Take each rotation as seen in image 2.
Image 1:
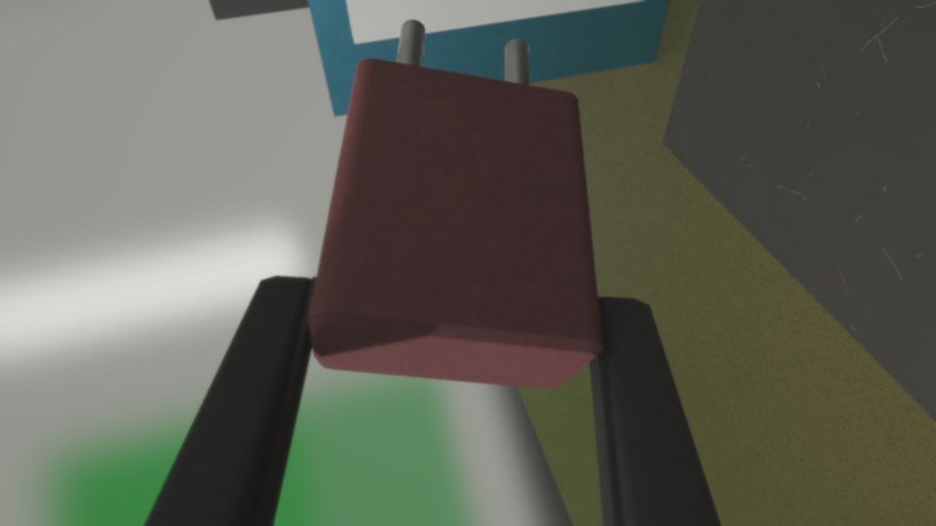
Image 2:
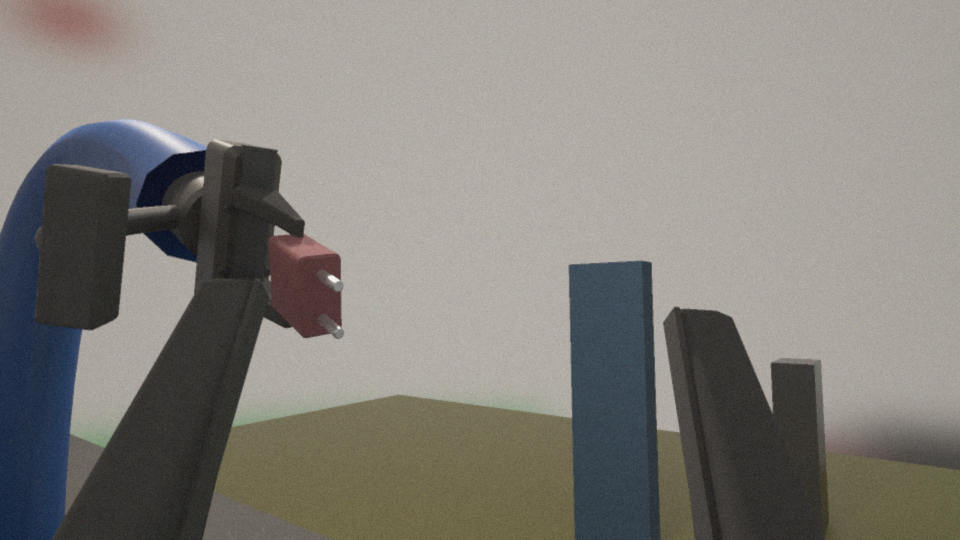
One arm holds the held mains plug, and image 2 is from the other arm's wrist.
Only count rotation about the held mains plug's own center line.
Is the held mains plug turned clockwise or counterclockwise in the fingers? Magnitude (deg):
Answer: Counterclockwise, 8.5°
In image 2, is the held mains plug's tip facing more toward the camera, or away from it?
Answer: Toward
